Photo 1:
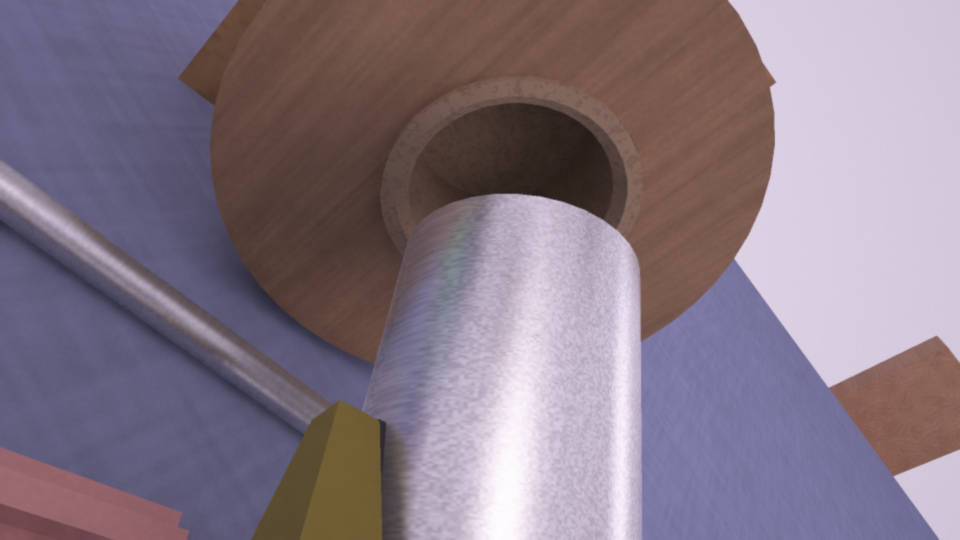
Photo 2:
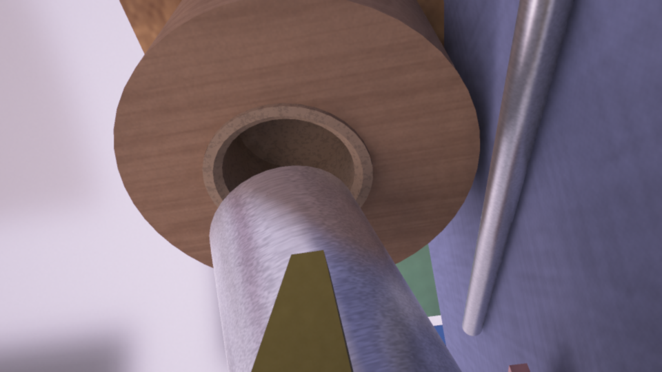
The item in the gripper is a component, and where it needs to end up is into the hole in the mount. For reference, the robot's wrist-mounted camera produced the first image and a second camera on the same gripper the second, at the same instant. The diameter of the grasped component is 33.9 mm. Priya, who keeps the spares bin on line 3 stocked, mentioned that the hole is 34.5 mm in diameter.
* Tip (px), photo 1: (520, 274)
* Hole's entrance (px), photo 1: (511, 204)
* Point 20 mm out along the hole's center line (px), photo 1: (522, 284)
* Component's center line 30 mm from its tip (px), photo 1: (493, 479)
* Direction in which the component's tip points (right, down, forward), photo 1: [0.14, -0.80, 0.59]
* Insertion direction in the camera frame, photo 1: [-0.04, -0.64, 0.77]
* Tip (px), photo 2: (286, 229)
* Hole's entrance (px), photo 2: (288, 179)
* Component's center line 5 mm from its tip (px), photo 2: (291, 243)
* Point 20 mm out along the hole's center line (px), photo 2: (285, 237)
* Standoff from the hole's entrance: 18 mm
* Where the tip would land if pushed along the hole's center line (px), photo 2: (289, 179)
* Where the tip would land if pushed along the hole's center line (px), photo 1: (511, 204)
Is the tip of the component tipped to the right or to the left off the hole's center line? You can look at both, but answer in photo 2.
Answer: Left
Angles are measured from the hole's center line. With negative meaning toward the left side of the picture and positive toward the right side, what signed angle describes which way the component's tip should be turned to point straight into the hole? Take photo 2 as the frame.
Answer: +15°
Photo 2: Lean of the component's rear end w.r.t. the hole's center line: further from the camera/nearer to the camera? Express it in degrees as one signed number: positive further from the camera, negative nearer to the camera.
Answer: -7
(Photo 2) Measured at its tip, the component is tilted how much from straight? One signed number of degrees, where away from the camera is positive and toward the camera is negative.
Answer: +7°
